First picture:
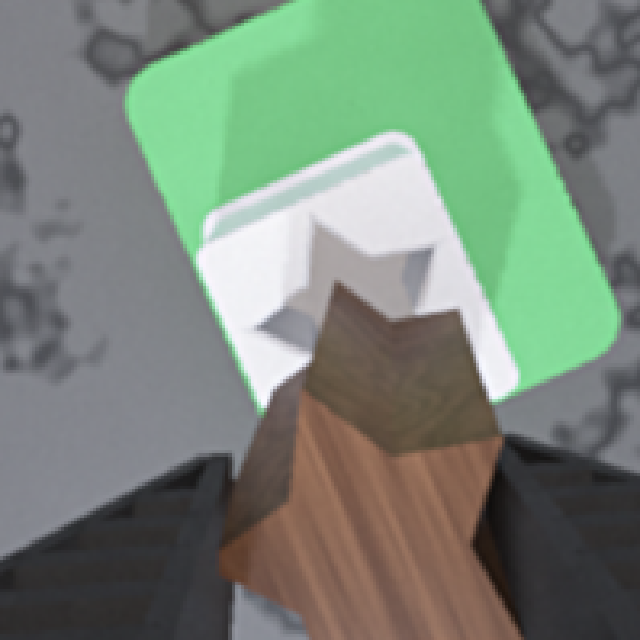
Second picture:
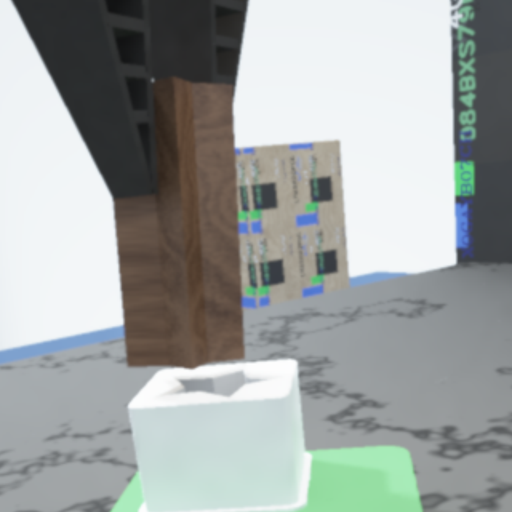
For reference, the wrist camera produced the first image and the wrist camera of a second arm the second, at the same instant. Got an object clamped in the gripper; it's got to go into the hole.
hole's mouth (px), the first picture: (357,318)
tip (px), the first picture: (379,378)
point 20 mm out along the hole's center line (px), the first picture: (363,346)
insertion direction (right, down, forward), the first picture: [0.01, 0.01, 1.00]
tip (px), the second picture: (184,360)
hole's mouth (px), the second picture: (217,381)
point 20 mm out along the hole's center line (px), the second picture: (209,316)
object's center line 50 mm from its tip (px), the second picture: (173,186)
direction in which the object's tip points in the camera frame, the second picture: [0.03, 0.95, 0.30]
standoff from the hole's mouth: 7.4 mm
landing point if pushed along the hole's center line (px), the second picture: (188,383)
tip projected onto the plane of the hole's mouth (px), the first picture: (376,366)
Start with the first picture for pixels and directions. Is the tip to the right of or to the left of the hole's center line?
right
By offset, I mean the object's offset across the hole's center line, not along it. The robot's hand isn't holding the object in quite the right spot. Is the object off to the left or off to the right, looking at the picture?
It's off to the right.
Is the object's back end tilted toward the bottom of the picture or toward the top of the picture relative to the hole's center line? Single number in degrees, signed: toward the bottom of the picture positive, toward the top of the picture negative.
-2
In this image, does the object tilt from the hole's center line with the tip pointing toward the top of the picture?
no
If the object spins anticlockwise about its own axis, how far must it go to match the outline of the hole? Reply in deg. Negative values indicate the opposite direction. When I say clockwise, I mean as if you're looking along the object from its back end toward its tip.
0
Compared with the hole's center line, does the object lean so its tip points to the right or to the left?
right
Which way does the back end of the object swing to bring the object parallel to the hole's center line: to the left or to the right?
right
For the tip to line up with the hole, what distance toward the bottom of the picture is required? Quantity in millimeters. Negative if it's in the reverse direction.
-8.7
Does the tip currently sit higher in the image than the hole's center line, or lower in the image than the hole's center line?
lower
